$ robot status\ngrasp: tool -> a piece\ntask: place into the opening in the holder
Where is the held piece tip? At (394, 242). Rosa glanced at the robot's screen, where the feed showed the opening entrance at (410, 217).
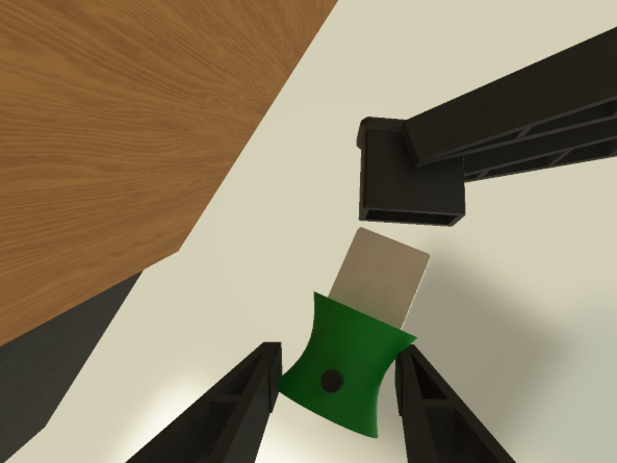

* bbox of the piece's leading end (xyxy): [360, 226, 429, 257]
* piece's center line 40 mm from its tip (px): (336, 380)
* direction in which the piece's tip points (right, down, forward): [0.40, -0.90, 0.15]
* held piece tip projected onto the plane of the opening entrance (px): (395, 219)
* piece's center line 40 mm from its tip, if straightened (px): (393, 396)

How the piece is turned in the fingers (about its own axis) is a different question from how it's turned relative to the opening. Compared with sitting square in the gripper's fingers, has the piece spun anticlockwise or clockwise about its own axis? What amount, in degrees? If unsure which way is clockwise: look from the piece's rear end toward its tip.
anticlockwise, 8°

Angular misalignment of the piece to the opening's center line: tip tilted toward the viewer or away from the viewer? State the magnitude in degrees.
toward, 4°

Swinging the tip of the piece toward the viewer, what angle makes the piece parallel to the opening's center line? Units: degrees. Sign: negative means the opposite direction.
-4

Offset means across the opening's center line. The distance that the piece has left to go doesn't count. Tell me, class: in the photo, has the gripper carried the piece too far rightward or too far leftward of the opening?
It has carried it too far leftward.

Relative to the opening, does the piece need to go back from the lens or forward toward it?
Forward toward the lens, 2.1 mm.

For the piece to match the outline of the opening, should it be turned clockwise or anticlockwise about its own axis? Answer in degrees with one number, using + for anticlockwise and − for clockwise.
-13

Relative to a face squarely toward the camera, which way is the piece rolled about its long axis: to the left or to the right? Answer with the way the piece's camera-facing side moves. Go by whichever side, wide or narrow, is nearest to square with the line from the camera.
left

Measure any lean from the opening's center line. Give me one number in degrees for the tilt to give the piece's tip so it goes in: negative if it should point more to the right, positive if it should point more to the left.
+22°
